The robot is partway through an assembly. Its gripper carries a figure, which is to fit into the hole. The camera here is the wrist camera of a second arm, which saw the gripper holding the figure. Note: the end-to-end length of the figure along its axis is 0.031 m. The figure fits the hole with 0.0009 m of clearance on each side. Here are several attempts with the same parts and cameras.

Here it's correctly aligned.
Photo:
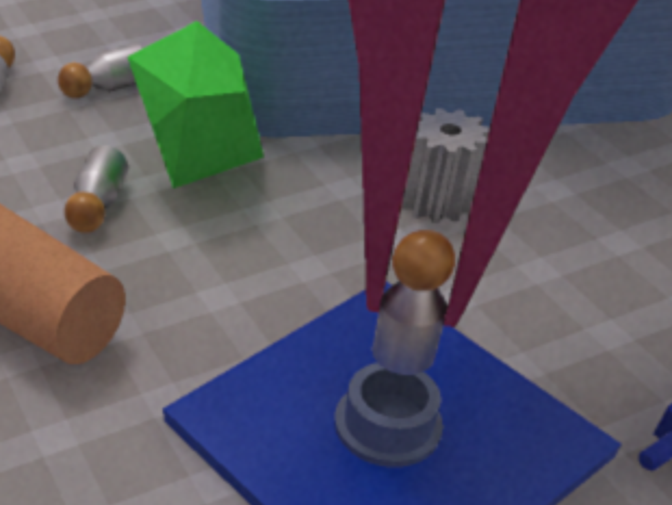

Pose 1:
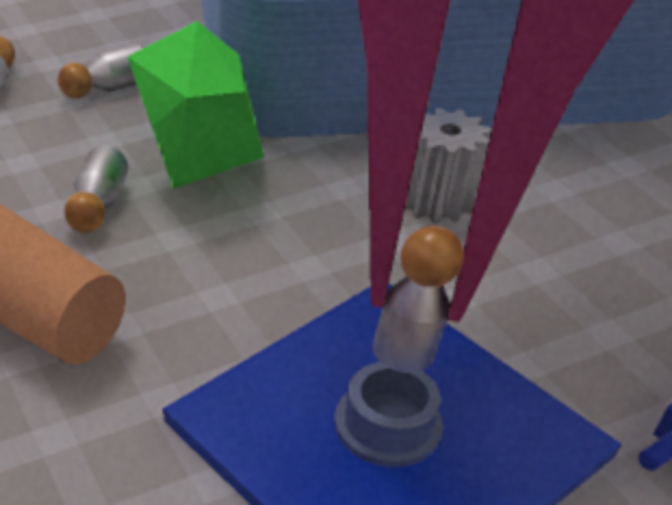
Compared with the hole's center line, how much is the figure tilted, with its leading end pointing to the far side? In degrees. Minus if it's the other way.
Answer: -3
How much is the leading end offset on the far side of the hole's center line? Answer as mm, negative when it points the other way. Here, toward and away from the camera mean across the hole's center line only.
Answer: 0.0
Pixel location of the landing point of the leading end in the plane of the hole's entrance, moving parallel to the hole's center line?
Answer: [394, 392]
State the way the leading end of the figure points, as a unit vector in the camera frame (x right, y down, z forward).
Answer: [-0.05, 0.69, 0.72]

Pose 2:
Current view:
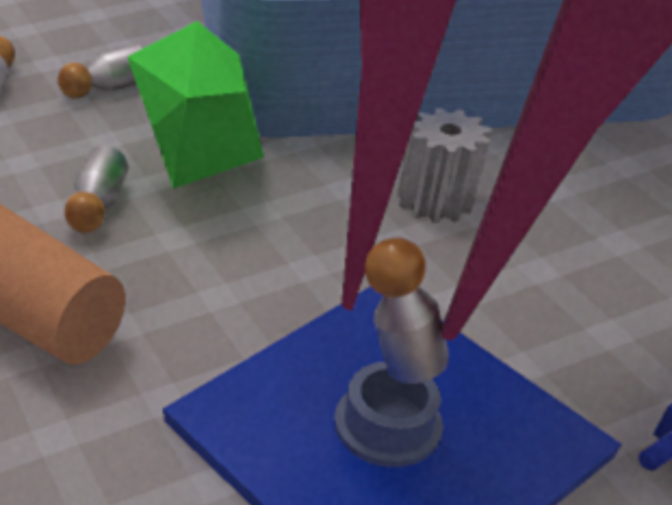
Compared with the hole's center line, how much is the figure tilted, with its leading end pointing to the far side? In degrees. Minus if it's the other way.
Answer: -1
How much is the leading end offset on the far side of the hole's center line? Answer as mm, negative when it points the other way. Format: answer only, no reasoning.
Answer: -0.3
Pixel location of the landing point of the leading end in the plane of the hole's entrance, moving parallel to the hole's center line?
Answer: [409, 397]
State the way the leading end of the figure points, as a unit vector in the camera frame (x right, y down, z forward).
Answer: [0.33, 0.72, 0.62]

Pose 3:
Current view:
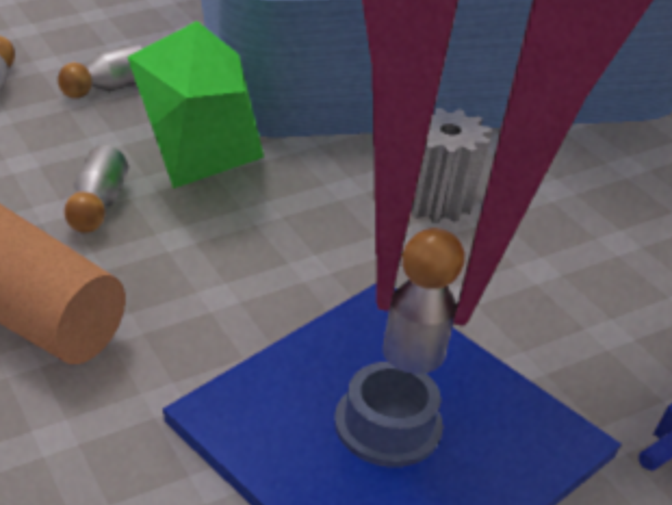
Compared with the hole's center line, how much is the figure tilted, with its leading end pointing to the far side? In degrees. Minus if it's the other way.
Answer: -1
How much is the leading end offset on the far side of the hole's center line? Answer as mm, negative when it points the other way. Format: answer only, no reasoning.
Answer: 1.3
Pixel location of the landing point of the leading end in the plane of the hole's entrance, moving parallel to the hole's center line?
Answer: [404, 390]
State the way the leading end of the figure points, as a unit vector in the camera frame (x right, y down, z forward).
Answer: [0.03, 0.68, 0.73]

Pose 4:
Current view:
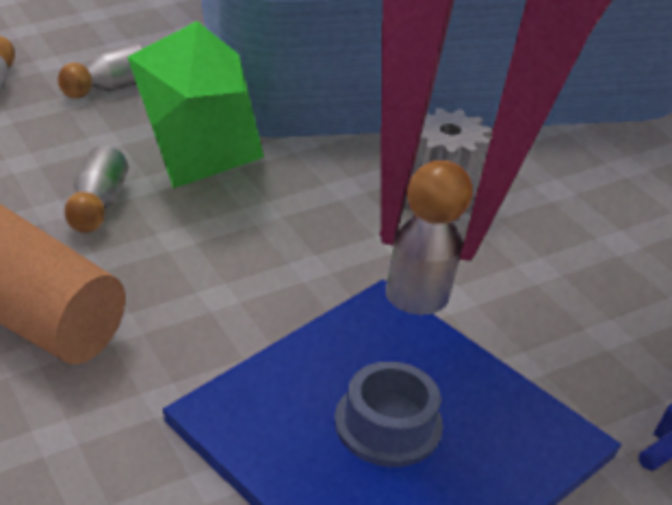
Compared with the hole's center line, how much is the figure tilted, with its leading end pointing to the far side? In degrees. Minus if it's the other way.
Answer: 0
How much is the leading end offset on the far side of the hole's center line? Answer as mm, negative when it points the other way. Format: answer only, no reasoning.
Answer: 5.9
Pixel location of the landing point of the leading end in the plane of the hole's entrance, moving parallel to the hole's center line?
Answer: [399, 374]
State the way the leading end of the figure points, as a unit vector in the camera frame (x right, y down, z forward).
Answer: [0.02, 0.67, 0.75]

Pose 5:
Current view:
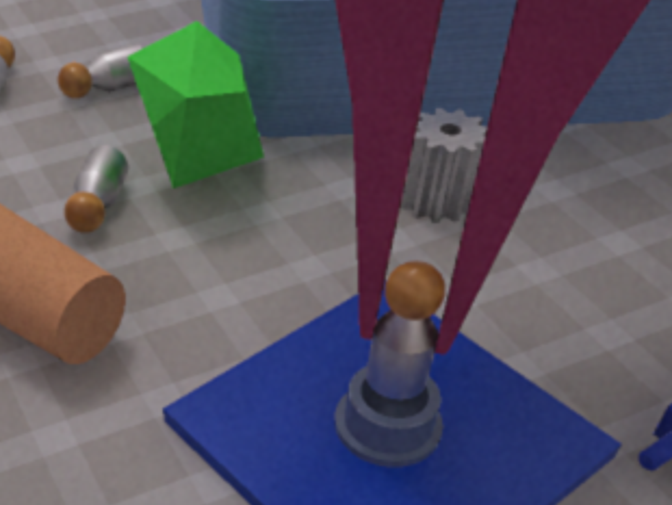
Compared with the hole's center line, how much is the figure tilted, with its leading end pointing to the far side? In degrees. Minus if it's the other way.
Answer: 0
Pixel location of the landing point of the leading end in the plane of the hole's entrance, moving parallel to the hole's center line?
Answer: [392, 392]
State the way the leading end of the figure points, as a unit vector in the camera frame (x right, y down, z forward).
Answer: [0.02, 0.67, 0.75]

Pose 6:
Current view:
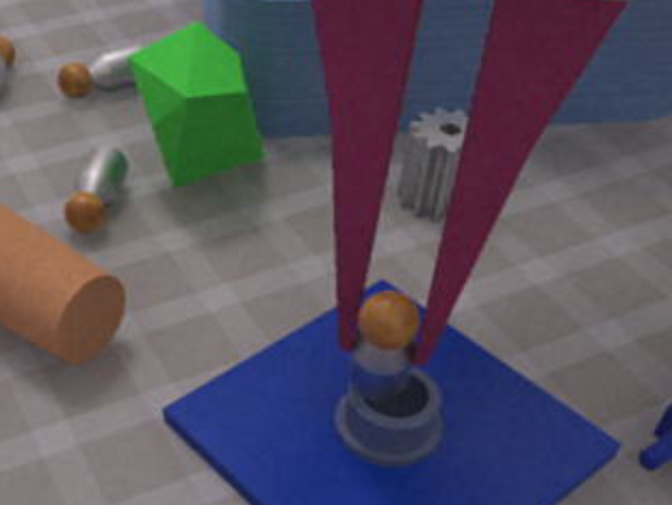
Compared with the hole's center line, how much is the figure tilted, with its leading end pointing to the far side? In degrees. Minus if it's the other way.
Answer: 19
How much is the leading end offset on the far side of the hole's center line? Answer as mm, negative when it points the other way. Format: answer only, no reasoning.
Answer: 1.6
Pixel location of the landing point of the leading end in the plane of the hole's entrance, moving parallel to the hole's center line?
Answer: [376, 383]
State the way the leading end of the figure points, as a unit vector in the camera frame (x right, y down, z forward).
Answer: [0.11, 0.39, 0.91]

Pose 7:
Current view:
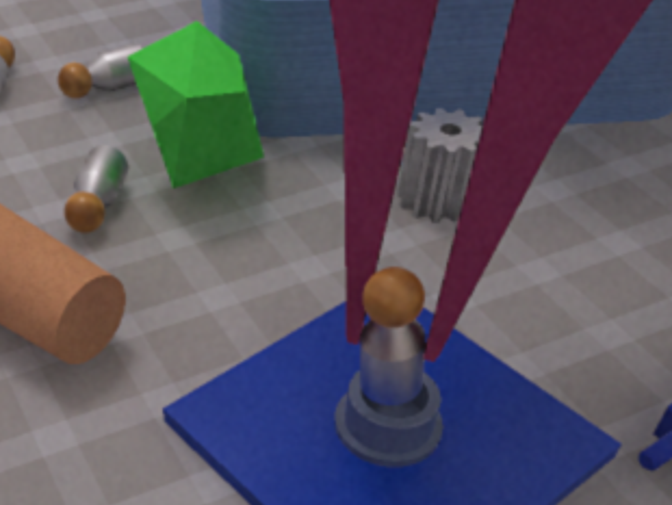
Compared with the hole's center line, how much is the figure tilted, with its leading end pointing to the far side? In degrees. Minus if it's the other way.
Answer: 4
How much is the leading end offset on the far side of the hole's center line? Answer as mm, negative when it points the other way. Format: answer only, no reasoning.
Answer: -4.4
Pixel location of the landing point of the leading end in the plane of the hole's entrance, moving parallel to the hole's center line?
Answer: [386, 405]
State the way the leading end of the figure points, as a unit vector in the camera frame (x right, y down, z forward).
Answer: [0.15, 0.63, 0.76]
